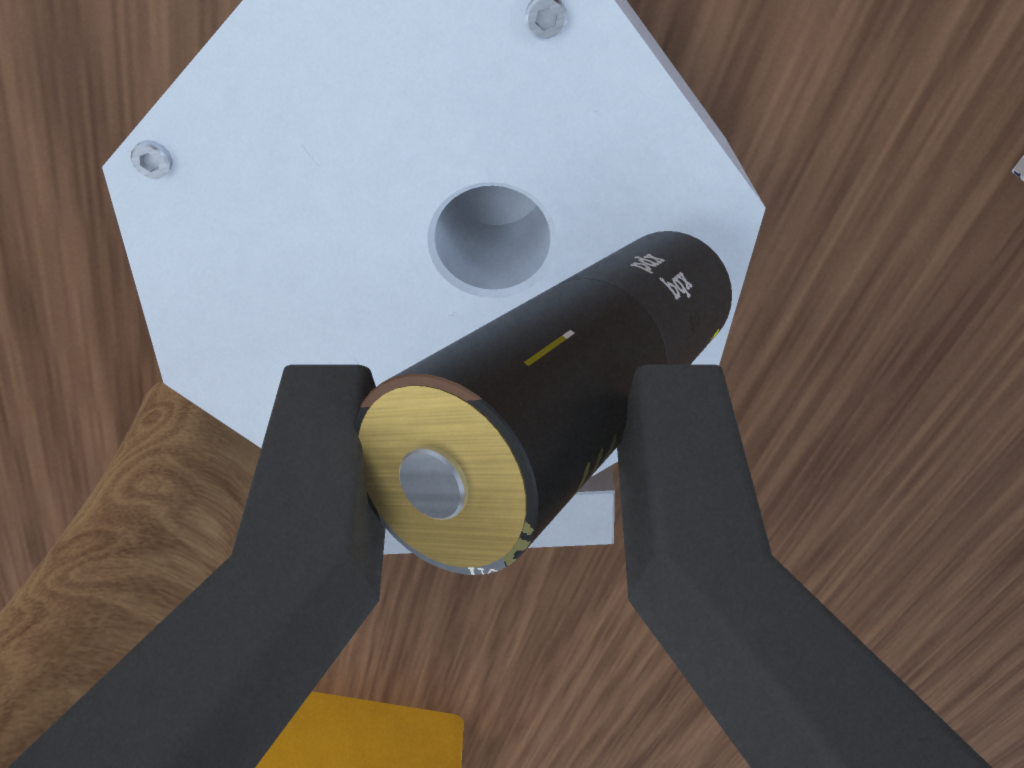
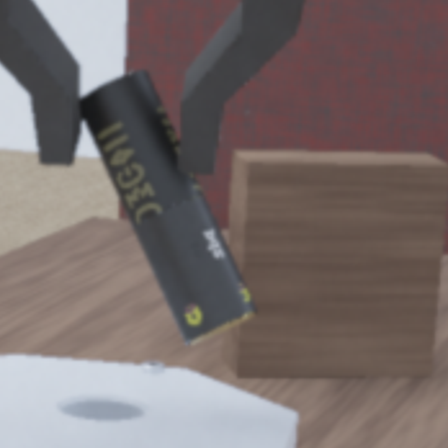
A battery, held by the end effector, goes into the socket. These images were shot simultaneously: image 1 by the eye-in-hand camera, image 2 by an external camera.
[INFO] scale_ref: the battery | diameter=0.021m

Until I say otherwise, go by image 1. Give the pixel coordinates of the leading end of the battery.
(669, 292)
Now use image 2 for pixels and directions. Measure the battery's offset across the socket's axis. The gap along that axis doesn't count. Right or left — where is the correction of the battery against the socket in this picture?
Left
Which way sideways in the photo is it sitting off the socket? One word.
right
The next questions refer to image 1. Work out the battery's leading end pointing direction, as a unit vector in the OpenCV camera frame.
[0.48, -0.34, 0.81]
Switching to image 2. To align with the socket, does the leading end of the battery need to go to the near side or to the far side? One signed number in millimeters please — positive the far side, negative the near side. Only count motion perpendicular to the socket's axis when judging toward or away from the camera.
-0.4
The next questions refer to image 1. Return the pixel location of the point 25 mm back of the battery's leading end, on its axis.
(614, 337)
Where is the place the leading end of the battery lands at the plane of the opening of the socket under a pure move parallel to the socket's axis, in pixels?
(650, 229)
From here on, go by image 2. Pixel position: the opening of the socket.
(103, 407)
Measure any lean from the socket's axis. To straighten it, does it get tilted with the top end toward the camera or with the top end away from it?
Top toward
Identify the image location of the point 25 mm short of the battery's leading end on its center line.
(182, 242)
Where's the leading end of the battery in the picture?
(222, 329)
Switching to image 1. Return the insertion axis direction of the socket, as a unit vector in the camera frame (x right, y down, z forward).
[0.00, -0.62, 0.78]
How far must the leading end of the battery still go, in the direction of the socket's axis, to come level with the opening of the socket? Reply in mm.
22.7 mm
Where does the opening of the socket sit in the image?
(492, 243)
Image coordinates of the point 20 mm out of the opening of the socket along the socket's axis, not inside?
(489, 299)
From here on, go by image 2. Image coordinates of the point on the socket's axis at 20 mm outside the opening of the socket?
(105, 334)
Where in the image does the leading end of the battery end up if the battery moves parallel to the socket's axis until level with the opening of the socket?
(217, 412)
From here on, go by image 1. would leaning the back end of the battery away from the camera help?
yes
